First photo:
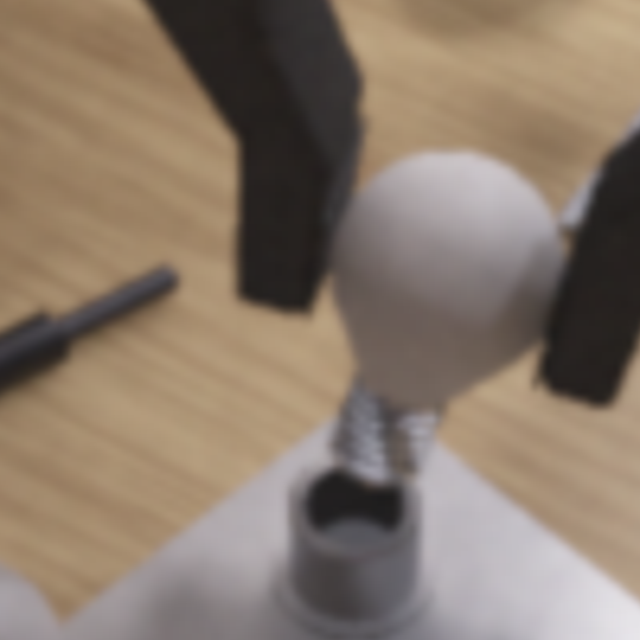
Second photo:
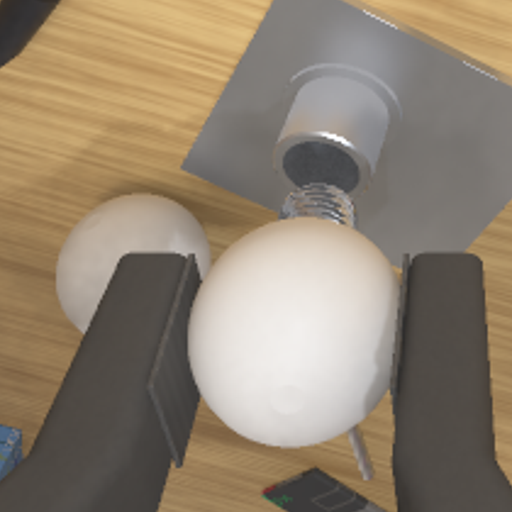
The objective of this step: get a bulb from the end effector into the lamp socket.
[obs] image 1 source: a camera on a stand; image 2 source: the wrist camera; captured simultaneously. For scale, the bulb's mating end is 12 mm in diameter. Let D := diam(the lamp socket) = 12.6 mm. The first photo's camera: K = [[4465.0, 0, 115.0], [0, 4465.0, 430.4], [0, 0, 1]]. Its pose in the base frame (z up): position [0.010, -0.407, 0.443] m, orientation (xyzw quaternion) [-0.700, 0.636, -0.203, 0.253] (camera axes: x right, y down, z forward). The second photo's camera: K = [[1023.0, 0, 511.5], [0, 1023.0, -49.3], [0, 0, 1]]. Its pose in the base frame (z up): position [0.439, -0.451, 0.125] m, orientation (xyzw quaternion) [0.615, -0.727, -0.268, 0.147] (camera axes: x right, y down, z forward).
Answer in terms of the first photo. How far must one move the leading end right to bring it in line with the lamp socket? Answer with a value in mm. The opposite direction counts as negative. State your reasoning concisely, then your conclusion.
Leading end at [373, 458], lamp socket at [354, 503]
Gap along the axis ≈ 9.6 mm
Pushed straight in, it lands at [373, 506]
Its miss has a component of 18.4 px right
Scale that way ≈ 8.41 px/mm
Offset = 18.4 / 8.41 = 2.2 mm
So: -2.2

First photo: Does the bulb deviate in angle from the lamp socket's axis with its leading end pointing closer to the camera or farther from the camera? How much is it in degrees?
17° closer

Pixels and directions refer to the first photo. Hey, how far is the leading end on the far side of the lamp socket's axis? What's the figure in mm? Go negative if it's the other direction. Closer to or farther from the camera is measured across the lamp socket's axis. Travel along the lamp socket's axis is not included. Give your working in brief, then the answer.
The first photo: leading end at [373, 458], lamp socket at [354, 503]
The second photo: leading end at [318, 217], lamp socket at [321, 169]
Let g be the gap along the axis, d the offset away from the first photo's camera, and s the offset to the right in the first photo
s ≈ 2.2 mm
In the first photo it looks 5.4 mm out along the axis: 0.6 g + 0.8 d = 5.4
In the second photo it looks 6.7 mm out along the axis: 0.77 g - 0.53 d - 0.37 s = 6.7
Solving: g = 9.5 mm, d = -0.4 mm
So: -0.4
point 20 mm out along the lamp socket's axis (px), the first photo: [355, 400]
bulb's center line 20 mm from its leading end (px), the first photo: [425, 323]
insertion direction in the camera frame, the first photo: [0.04, 0.61, 0.79]
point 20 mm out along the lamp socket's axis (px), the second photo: [283, 274]
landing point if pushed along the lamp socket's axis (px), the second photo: [334, 170]
